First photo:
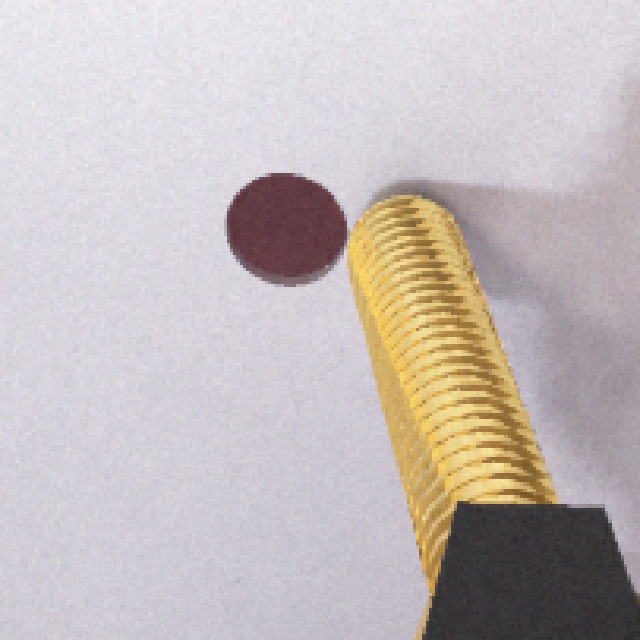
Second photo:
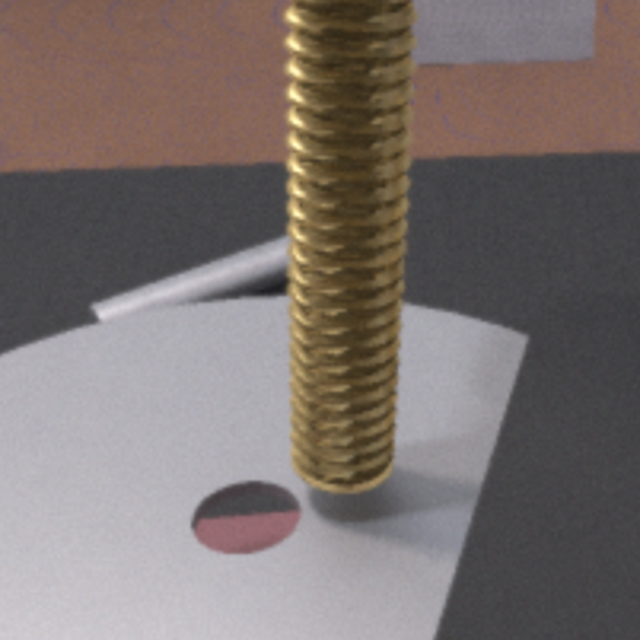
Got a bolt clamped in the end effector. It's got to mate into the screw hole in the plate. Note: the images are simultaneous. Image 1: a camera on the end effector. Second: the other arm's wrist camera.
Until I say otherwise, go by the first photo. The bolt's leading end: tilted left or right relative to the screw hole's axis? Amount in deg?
Left, 8.2 degrees

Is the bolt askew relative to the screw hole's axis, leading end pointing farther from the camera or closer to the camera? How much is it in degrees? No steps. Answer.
Farther, 2.6 degrees

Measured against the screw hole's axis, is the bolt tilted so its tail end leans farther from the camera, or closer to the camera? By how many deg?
Closer, 2.6 degrees

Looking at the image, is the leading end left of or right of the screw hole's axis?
Right

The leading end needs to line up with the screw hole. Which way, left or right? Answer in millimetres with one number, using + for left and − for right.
15.8
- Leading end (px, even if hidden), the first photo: [403, 249]
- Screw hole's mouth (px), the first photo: [286, 231]
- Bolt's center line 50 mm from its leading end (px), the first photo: [465, 449]
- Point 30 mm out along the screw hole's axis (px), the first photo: [271, 346]
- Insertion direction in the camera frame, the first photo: [-0.01, -0.68, 0.73]
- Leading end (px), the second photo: [342, 464]
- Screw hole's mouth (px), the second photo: [246, 516]
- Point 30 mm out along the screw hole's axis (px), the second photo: [208, 353]
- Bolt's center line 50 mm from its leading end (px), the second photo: [349, 143]
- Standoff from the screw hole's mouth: 5.0 mm
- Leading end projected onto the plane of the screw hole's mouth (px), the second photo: [346, 489]
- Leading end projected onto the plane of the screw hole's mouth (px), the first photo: [404, 231]

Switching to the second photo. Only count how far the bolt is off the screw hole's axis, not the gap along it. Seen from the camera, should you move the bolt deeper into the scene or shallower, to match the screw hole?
Shallower

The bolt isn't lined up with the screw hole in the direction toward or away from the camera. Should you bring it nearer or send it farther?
Nearer
